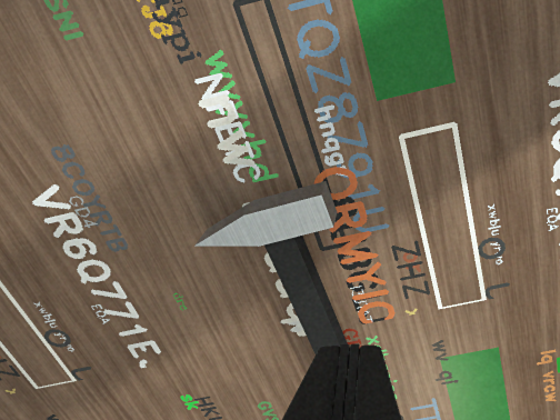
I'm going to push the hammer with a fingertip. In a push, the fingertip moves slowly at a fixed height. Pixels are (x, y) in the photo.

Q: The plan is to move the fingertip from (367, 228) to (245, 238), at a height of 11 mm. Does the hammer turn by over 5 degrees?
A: Yes.
